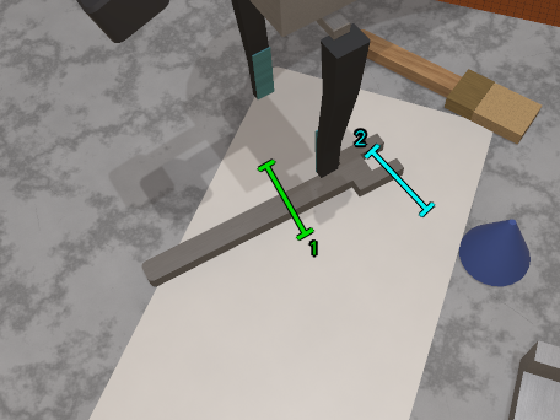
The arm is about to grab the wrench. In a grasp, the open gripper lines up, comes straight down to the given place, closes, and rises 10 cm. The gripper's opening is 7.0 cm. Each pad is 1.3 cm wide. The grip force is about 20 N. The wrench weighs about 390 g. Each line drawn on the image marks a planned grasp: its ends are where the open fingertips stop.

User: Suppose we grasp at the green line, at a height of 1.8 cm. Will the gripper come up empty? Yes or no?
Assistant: Yes
